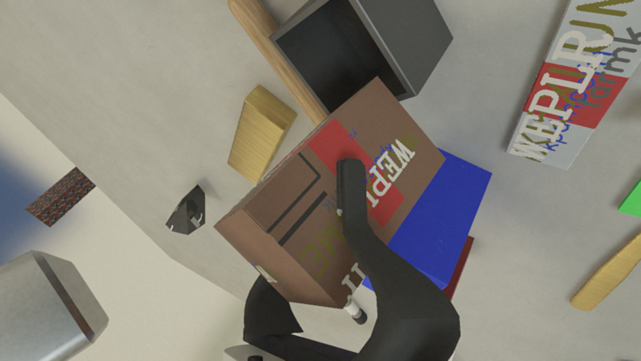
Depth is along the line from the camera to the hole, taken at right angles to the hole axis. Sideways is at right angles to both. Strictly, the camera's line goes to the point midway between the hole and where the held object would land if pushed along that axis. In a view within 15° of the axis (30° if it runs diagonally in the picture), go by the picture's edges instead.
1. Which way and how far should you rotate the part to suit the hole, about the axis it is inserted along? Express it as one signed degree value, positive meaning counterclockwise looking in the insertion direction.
-13°
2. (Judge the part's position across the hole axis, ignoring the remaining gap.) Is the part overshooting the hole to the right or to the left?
right
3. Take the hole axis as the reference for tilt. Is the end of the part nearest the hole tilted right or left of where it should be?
right
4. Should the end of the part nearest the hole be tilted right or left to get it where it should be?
left
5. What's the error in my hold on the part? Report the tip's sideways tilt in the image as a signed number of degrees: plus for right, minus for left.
6°
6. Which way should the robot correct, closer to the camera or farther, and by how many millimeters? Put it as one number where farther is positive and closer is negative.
-12.6 mm
